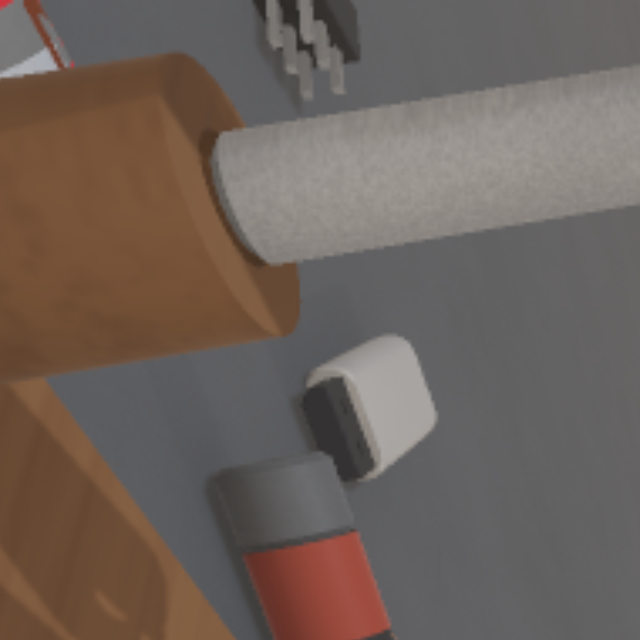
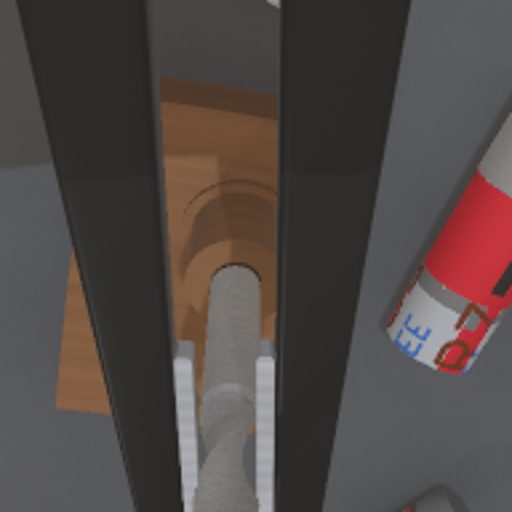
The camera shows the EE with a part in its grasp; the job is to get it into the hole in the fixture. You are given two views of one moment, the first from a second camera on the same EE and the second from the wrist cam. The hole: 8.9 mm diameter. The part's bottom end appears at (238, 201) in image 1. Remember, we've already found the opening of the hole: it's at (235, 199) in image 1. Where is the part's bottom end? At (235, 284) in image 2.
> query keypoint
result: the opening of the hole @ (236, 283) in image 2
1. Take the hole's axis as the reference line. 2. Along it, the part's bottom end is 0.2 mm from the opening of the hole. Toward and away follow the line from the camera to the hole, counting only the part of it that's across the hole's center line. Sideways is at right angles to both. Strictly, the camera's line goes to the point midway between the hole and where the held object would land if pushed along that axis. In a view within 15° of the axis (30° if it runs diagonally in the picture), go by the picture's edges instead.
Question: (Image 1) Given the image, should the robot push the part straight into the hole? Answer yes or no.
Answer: Yes. It's lined up and straight, so guide it straight in.

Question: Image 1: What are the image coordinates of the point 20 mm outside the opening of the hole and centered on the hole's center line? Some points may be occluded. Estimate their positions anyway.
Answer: (527, 152)

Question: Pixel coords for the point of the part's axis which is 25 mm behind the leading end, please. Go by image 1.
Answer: (601, 141)

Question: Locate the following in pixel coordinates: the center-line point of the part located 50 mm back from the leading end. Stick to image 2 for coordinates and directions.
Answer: (229, 439)

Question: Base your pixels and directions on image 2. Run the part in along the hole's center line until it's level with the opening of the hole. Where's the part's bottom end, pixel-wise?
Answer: (235, 284)

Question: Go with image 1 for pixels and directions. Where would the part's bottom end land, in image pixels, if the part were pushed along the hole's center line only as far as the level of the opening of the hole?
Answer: (235, 201)
